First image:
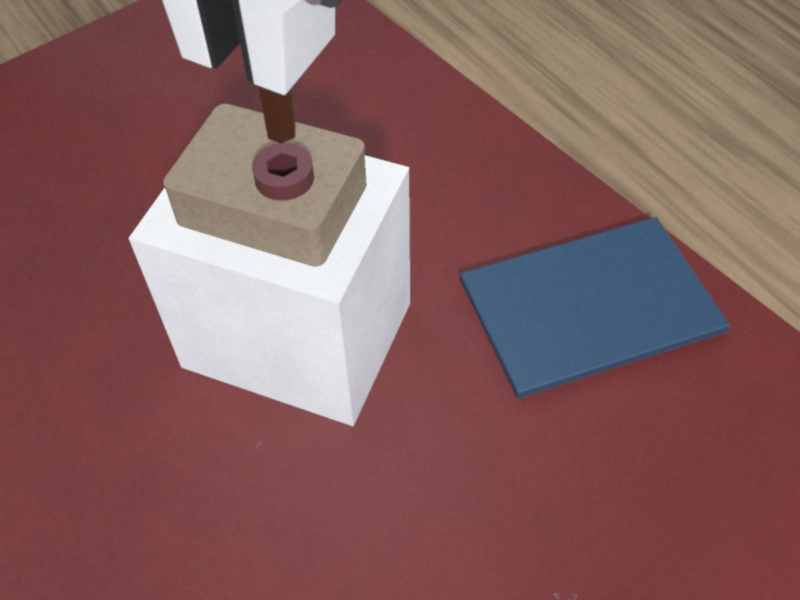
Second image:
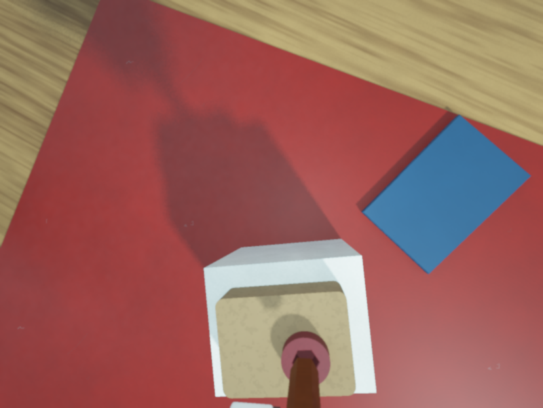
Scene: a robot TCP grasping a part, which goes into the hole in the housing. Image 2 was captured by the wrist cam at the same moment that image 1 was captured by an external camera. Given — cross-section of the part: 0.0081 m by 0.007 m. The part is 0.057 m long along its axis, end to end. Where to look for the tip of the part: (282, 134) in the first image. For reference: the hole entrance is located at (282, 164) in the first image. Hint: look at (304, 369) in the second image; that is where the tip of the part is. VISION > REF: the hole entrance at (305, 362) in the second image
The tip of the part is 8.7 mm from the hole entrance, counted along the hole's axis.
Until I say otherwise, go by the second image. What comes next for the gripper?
Roll the part 6.1 deg counterclockwise, as seen from its back end. Move the part 2 mm away from the camera. Then guide it straight in.
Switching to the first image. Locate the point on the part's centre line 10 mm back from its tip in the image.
(277, 104)
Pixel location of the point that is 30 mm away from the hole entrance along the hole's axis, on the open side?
(266, 74)
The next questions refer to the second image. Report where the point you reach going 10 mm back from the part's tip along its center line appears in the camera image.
(303, 389)
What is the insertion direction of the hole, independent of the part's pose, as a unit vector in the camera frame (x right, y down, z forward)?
[0.13, 0.02, 0.99]
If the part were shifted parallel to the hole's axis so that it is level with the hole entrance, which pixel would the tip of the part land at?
(304, 355)
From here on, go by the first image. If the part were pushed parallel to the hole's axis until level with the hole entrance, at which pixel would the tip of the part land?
(286, 158)
